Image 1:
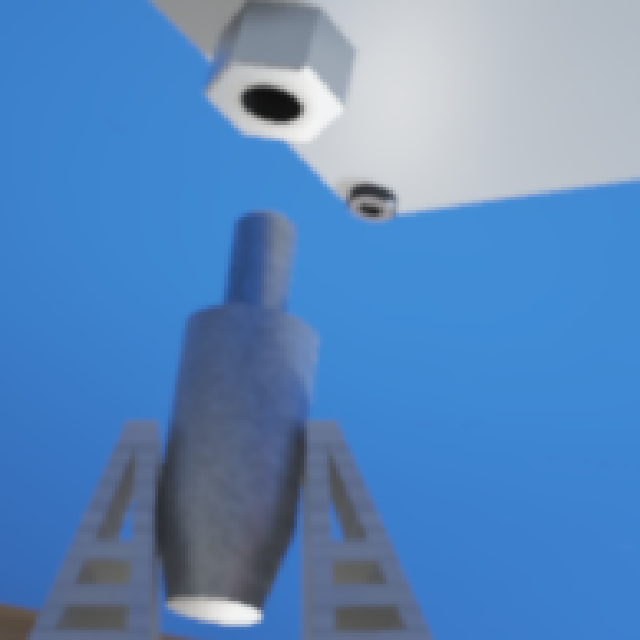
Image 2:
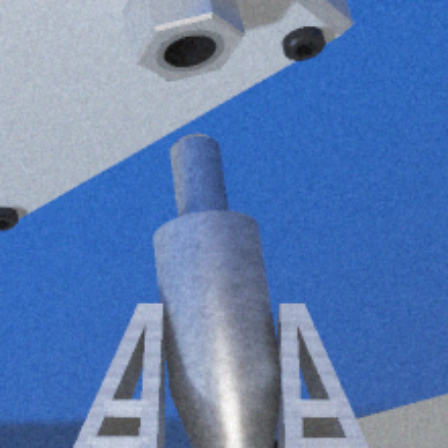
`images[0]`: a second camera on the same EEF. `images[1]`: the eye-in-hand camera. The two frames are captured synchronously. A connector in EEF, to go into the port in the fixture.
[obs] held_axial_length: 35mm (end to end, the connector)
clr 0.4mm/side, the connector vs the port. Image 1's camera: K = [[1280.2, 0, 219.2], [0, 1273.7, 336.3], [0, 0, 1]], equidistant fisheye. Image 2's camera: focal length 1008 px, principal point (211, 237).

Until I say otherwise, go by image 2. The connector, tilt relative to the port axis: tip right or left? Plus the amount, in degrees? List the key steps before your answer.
Tip at (194, 142)
30 mm back along its center line: (229, 410)
If it were straight, that would be at (257, 405)
The difference has a component of 28.2 px left
At about 10.23 px/mm, that's 28.2 / 10.23 = 2.8 mm
Its rear end leans asin(2.8 / 30) = 5° that way, so its tip points right
=> 5° right

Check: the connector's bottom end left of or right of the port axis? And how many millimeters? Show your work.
Tip at (194, 142), port at (190, 51)
Gap along the axis ≈ 12.0 mm
Pushed straight in, it lands at (172, 52)
Its miss has a component of 17.5 px left
Scale that way ≈ 8.74 px/mm
Offset = 17.5 / 8.74 = 2.0 mm
=> 2.0 mm left

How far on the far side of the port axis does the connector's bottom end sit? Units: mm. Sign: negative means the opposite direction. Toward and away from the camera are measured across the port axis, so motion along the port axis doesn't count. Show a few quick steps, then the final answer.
Image 2: tip at (194, 142), port at (190, 51)
Image 1: tip at (266, 221), port at (271, 104)
Let g be the gap along the axis, d the offset away from image 2's camera, and s the offset to the right in image 2
s ≈ -2.0 mm
In image 2 it looks 9.6 mm out along the axis: 0.83 g + 0.55 d + 0.01 s = 9.6
In image 1 it looks 10.0 mm out along the axis: 0.82 g - 0.56 d + 0.12 s = 10.0
Solving: g = 12.0 mm, d = -0.7 mm
=> -0.7
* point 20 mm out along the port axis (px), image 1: (223, 293)
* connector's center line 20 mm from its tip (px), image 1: (237, 434)
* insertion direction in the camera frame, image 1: [0.22, -0.88, 0.41]
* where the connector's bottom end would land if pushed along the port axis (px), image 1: (293, 111)

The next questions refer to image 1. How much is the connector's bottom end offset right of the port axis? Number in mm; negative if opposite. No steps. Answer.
2.1

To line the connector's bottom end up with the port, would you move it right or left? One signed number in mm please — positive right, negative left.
-2.1
